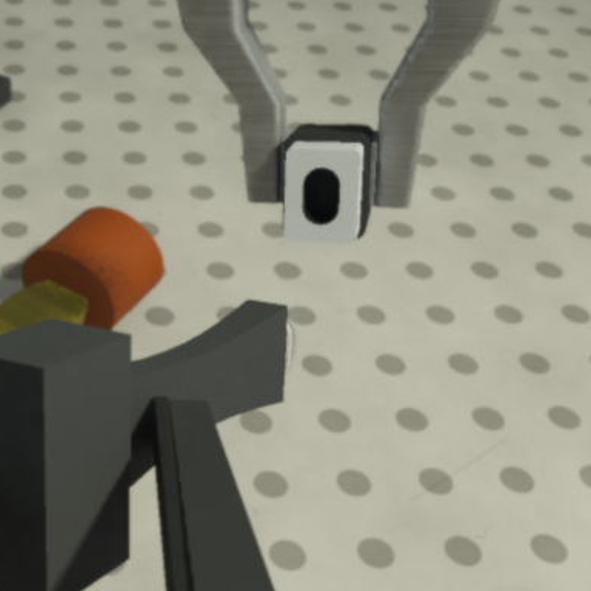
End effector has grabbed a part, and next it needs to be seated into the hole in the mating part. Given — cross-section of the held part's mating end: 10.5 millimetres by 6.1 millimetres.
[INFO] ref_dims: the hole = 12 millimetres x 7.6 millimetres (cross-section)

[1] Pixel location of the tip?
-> [288, 339]

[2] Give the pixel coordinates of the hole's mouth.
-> [321, 196]

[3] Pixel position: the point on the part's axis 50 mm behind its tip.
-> [108, 429]

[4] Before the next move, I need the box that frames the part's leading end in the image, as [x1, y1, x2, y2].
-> [279, 324, 296, 354]

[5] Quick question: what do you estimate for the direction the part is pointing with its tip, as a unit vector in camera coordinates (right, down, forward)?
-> [0.59, -0.21, 0.78]

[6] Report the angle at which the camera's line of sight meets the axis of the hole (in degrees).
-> 13°

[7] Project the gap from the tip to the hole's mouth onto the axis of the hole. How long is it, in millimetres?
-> Unclear from nearly end-on: about 47 to 69 mm. A side view would help.

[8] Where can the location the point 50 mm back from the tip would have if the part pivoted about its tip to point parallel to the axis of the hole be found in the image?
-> [232, 479]

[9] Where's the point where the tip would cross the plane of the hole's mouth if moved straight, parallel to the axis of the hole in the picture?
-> [321, 255]

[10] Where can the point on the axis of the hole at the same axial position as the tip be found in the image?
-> [287, 265]

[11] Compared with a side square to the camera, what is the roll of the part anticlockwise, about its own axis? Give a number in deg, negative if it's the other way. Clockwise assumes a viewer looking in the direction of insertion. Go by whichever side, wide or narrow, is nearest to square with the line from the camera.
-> -33

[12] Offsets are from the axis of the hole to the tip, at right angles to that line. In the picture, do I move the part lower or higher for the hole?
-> Move it higher in the picture.

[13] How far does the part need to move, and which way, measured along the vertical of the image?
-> 12 mm toward the top

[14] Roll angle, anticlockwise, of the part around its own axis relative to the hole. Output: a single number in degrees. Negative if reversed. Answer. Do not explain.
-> 0

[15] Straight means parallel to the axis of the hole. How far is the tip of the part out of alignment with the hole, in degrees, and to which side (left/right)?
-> 19 degrees, right

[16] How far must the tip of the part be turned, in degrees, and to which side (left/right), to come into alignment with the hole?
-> 19 degrees, left

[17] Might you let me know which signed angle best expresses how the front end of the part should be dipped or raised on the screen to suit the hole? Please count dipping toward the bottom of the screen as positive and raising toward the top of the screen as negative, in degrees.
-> -3°

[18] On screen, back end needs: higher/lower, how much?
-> Lower, 3°
